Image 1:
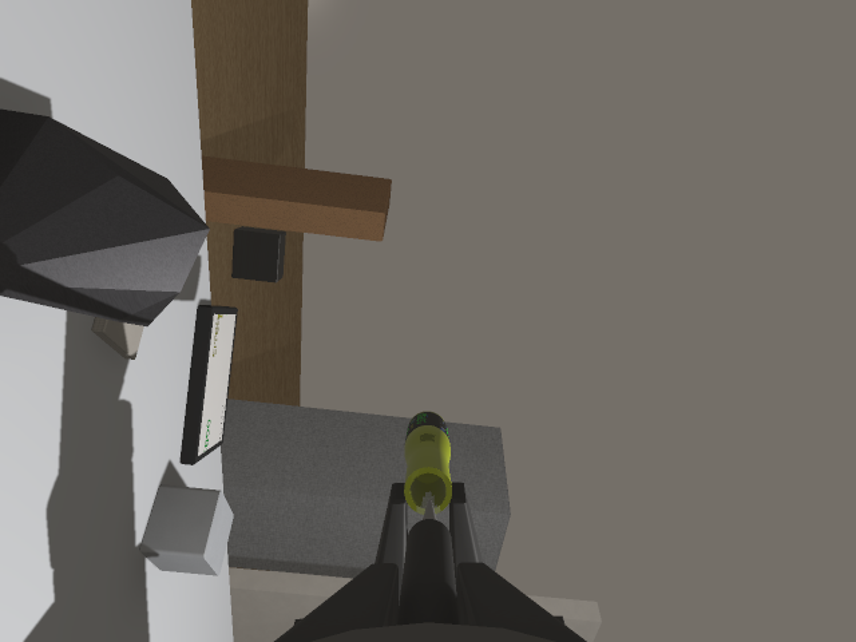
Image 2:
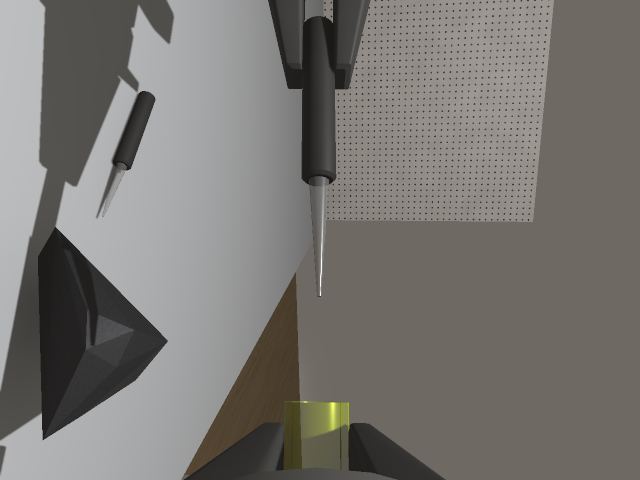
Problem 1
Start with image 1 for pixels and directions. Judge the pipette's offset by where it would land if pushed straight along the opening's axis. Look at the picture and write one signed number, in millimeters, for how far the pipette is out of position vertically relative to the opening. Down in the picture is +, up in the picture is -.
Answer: -4 mm
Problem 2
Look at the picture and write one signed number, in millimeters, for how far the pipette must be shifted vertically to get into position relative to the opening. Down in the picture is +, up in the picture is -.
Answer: +4 mm
